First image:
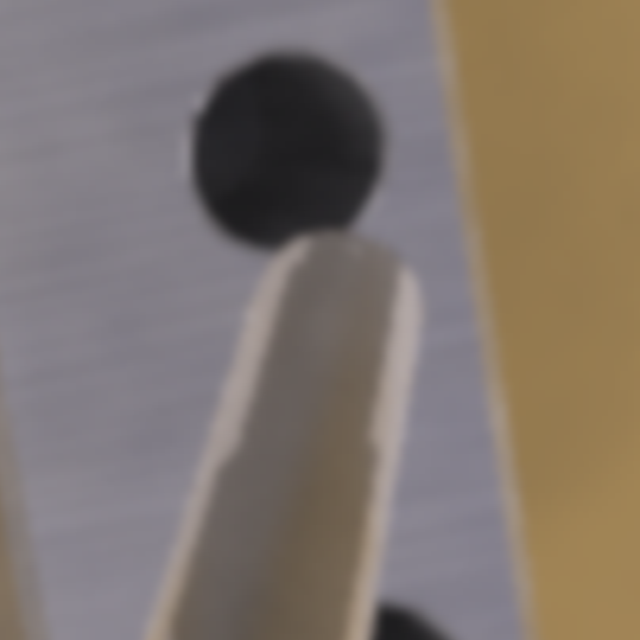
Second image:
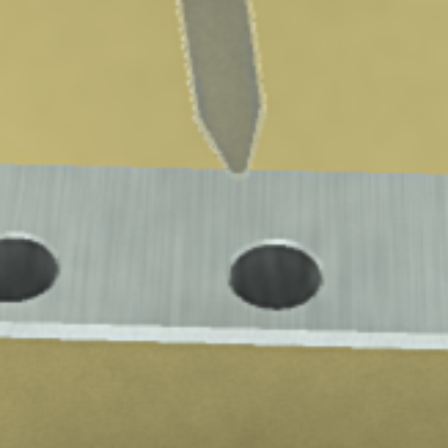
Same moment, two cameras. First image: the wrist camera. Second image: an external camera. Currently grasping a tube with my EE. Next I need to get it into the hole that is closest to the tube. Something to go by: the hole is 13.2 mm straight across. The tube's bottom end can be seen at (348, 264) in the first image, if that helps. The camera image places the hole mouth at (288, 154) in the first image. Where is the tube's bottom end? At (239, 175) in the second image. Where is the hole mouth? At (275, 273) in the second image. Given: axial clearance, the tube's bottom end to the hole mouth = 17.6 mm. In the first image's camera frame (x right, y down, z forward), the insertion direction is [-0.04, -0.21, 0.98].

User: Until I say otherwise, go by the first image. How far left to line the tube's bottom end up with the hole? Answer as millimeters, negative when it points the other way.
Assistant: 0.3

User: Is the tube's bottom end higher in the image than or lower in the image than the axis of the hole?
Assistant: Lower

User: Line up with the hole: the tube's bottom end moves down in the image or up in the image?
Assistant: Up

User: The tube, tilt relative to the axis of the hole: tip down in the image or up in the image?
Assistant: Up

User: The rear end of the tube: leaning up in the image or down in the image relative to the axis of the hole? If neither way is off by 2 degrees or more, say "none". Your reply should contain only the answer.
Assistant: Down
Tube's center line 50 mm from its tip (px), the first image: (267, 602)
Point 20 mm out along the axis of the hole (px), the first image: (355, 171)
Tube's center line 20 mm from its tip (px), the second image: (218, 33)
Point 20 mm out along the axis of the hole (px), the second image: (281, 167)
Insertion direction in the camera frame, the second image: [0.02, 0.56, 0.82]
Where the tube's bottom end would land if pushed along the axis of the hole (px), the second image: (235, 268)
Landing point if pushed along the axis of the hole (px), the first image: (289, 241)

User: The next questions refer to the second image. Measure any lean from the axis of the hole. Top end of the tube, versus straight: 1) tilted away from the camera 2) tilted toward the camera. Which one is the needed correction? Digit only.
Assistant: 2

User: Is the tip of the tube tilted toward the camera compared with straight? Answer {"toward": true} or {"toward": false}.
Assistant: {"toward": true}
